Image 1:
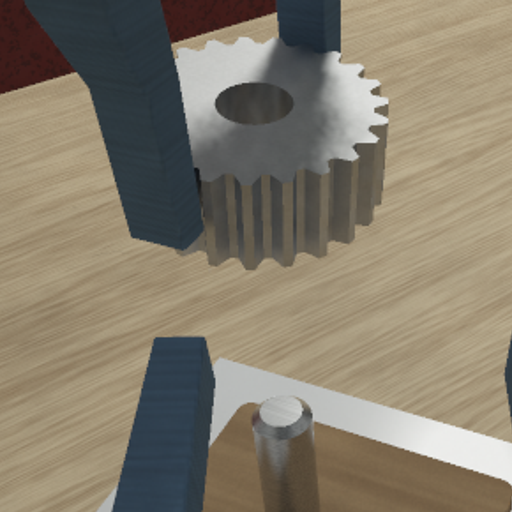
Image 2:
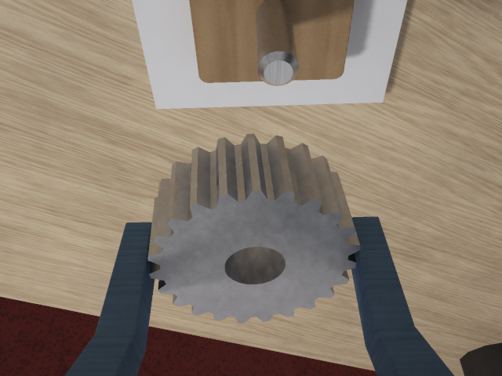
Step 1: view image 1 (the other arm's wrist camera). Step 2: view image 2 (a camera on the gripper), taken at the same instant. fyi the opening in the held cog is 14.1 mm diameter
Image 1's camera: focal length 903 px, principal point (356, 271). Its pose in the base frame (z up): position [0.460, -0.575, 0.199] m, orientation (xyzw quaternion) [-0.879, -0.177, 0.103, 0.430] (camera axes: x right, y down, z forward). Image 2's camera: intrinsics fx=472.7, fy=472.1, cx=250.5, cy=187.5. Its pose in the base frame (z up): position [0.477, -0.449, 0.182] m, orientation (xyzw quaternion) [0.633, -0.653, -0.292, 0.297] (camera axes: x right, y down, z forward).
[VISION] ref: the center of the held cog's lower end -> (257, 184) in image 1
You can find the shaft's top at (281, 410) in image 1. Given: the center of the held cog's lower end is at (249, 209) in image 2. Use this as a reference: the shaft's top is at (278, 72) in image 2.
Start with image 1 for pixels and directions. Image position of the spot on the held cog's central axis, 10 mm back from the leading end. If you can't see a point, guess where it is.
(255, 141)
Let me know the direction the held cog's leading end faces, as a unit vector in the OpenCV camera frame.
[-0.05, 0.73, 0.68]
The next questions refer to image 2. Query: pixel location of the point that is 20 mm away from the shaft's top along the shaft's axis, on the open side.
(282, 113)
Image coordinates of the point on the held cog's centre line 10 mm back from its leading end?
(252, 238)
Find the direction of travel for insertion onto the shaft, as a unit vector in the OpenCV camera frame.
[-0.02, -0.76, 0.65]
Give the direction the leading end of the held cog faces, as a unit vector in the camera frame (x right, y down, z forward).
[-0.07, -0.68, 0.73]
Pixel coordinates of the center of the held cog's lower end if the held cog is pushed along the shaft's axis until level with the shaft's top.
(247, 88)
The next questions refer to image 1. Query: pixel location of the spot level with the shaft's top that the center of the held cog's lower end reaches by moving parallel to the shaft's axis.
(278, 373)
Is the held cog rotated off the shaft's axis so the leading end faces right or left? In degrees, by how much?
3° left
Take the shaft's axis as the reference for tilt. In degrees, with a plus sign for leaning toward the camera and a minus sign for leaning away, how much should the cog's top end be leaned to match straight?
-6°
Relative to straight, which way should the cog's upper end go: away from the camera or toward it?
Its upper end should go away from the camera.
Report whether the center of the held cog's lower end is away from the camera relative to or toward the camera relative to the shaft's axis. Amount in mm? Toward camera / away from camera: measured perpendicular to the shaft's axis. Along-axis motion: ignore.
12 mm away
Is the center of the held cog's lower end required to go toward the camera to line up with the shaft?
Yes
